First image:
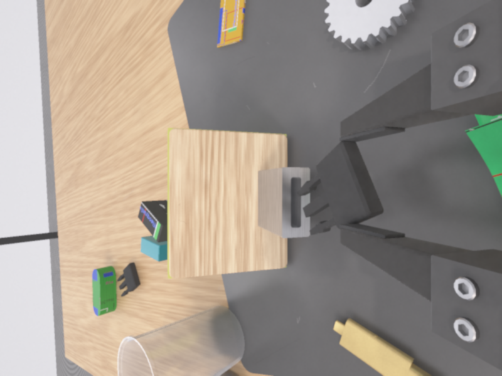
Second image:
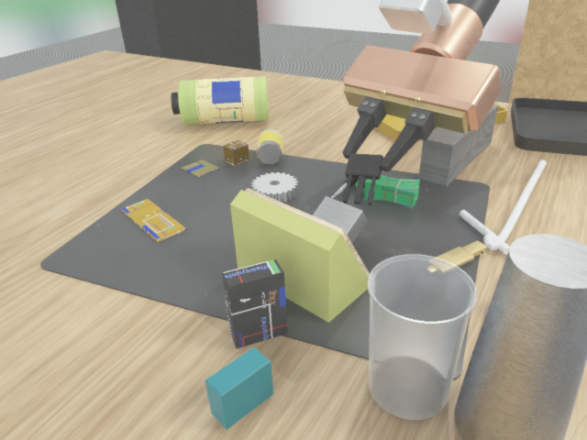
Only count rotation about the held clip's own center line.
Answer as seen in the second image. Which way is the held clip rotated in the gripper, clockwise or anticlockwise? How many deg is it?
clockwise, 9 degrees

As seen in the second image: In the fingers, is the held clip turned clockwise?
yes

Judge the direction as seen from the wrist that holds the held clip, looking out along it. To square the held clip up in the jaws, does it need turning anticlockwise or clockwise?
clockwise

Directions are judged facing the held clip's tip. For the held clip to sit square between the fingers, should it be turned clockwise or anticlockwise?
anticlockwise
